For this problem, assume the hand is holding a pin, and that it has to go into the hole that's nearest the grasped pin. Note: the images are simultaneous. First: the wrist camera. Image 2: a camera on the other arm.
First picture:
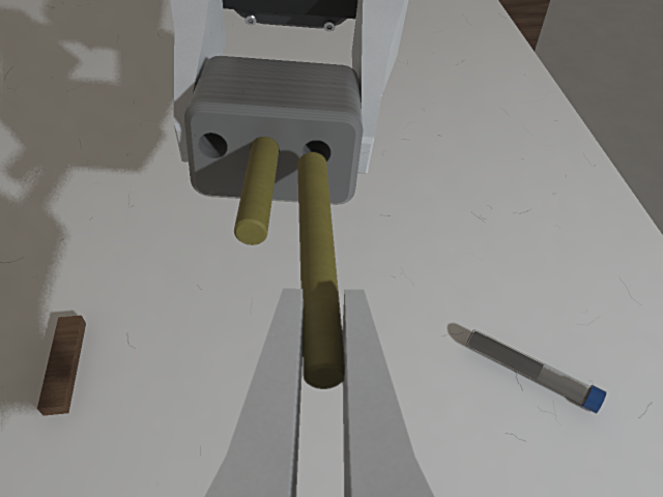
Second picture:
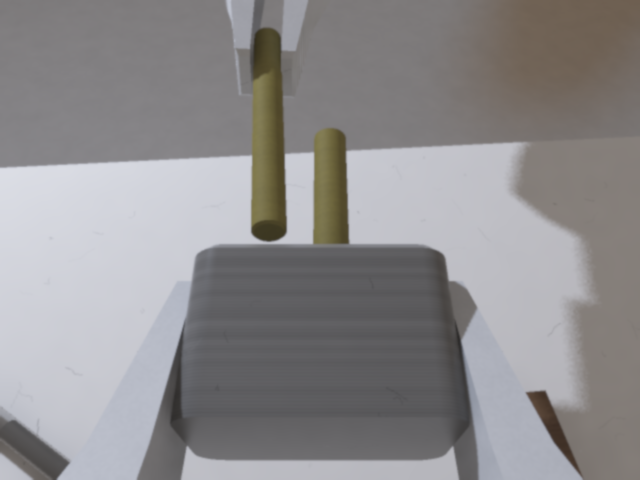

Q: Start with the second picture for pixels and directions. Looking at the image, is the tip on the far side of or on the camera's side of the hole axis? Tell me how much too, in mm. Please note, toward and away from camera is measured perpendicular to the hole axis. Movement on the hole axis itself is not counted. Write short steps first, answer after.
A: The second picture: tip at [269, 232], hole at [262, 270]
The first picture: tip at [312, 163], hole at [316, 152]
Let g be the gap along the axis, d the offset away from the second picture's camera, and s the offset to the right in the second picture
s ≈ 1.1 mm
In the second picture it looks 8.9 mm out along the axis: 0.87 g - 0.5 d = 8.9
In the first picture it looks 3.2 mm out along the axis: 0.51 g + 0.85 d + 0.08 s = 3.2
Solving: g = 9.2 mm, d = -1.8 mm
So: Camera's side, 1.8 mm
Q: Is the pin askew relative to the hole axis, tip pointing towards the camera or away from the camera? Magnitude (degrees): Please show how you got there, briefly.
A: Tip at [269, 232]
50 mm back along its center line: [267, 94]
If it were straight, that would be at [278, 89]
The difference has a component of 5.0 px away from the camera
At about 2.65 px/mm, that's 5.0 / 2.65 = 1.9 mm
Its tail end leans asin(1.9 / 50) = 2° that way, so its tip points towards the camera
So: Towards, 2 deg
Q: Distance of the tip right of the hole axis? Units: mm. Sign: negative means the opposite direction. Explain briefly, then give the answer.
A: Tip at [269, 232], hole at [262, 270]
Gap along the axis ≈ 9.2 mm
Pushed straight in, it lands at [266, 266]
Its miss has a component of 4.7 px right
Scale that way ≈ 4.34 px/mm
Offset = 4.7 / 4.34 = 1.1 mm
So: 1.1
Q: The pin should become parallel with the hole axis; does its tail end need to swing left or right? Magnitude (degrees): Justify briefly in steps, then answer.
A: Tip at [269, 232]
50 mm back along its center line: [267, 94]
If it were straight, that would be at [278, 89]
The difference has a component of 10.0 px left
At about 3.47 px/mm, that's 10.0 / 3.47 = 2.9 mm
Its tail end leans asin(2.9 / 50) = 3° that way, so its tip points right
So: Right, 3 deg
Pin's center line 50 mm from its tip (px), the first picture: [319, 283]
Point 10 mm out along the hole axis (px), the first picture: [315, 170]
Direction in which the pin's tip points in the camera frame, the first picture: [-0.06, -0.67, 0.74]
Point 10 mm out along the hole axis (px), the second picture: [264, 234]
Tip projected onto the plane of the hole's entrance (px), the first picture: [312, 147]
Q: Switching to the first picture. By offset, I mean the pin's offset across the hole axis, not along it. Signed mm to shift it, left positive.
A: -1.2 mm
